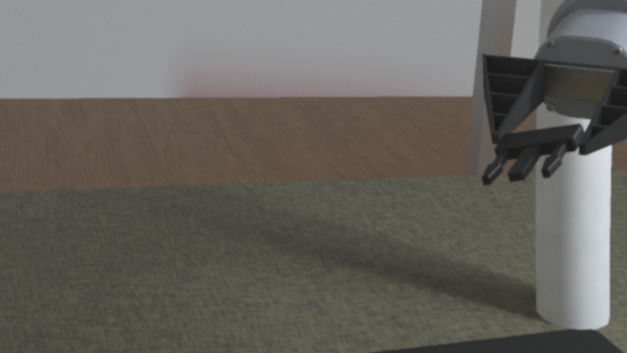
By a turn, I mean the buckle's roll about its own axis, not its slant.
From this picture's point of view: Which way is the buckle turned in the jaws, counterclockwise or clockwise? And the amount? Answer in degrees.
counterclockwise, 15°
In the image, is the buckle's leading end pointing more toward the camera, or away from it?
toward
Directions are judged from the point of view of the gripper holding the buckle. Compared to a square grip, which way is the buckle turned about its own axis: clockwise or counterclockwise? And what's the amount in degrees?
clockwise, 15°
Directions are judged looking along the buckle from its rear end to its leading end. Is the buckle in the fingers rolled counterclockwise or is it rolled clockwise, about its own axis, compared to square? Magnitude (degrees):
clockwise, 15°
